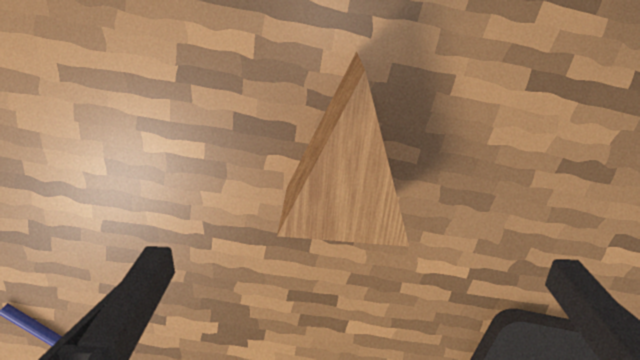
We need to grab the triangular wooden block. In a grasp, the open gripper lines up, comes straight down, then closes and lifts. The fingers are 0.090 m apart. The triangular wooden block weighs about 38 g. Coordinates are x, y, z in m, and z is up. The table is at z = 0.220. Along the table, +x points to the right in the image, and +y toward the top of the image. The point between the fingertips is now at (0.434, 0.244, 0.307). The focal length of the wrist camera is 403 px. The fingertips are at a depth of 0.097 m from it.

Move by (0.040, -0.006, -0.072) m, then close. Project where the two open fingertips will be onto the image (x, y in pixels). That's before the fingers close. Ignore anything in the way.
(335, 164) and (557, 170)

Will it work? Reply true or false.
false
